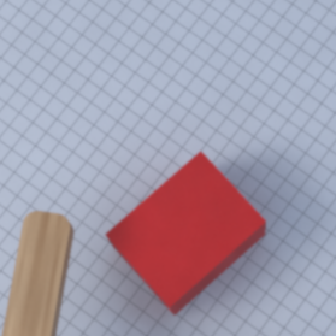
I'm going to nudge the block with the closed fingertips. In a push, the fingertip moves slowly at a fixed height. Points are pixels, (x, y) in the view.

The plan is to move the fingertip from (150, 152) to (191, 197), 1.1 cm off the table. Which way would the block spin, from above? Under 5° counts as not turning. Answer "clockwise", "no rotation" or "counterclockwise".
clockwise
